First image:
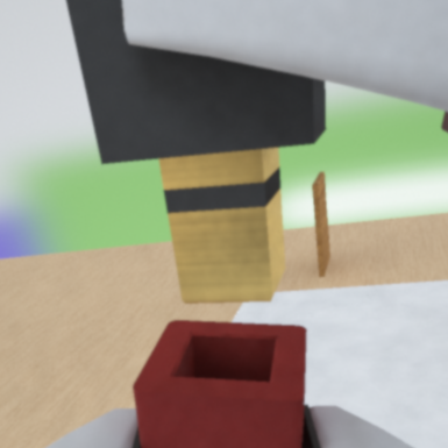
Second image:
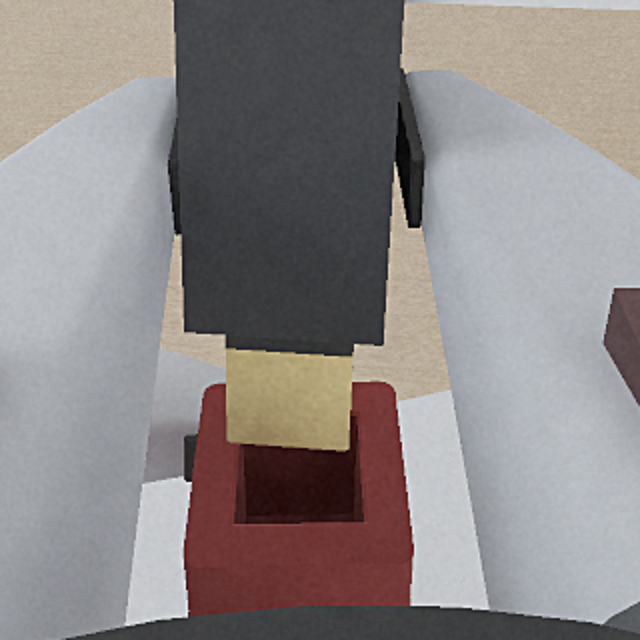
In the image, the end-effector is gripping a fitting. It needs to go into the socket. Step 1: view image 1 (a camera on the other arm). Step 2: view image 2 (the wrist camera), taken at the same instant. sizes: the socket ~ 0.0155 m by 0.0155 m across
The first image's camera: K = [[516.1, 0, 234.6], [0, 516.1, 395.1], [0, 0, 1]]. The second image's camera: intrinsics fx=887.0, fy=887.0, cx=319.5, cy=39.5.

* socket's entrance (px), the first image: (227, 354)
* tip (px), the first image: (236, 287)
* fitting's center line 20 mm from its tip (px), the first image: (221, 147)
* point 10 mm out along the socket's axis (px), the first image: (226, 299)
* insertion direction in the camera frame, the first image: [0.01, 0.84, 0.54]
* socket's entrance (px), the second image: (299, 464)
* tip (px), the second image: (293, 405)
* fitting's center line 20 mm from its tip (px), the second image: (296, 261)
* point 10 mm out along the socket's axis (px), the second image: (298, 407)
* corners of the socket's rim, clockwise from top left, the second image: (241, 415), (356, 413), (364, 519), (233, 521)
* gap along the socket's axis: 12.3 mm
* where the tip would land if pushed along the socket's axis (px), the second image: (294, 476)
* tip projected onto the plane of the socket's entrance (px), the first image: (237, 357)
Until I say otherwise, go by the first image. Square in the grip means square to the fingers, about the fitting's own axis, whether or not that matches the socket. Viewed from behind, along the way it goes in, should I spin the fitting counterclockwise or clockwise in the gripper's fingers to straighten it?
counterclockwise
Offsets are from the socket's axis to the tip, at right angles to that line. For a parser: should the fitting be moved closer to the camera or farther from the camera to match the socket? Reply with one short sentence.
It should be moved farther from the camera.
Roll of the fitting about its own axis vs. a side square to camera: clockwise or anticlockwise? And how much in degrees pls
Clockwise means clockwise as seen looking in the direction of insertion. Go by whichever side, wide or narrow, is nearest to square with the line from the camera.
14° clockwise
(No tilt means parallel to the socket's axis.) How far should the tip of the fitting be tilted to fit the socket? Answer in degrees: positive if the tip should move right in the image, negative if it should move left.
-5°
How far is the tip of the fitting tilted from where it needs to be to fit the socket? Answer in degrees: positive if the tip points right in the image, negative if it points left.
+5°
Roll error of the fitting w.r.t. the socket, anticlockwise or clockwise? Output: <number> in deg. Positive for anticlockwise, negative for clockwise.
-5
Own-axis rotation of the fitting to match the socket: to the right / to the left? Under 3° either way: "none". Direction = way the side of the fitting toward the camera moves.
right
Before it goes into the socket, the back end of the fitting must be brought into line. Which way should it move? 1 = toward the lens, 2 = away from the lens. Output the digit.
1
